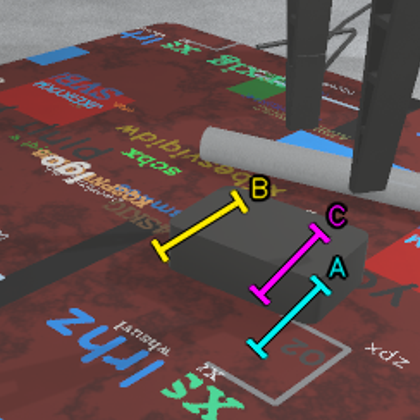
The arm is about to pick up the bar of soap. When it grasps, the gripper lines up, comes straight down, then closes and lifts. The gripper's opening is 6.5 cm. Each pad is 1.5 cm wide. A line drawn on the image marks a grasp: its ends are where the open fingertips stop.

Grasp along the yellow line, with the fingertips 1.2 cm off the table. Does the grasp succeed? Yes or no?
Yes
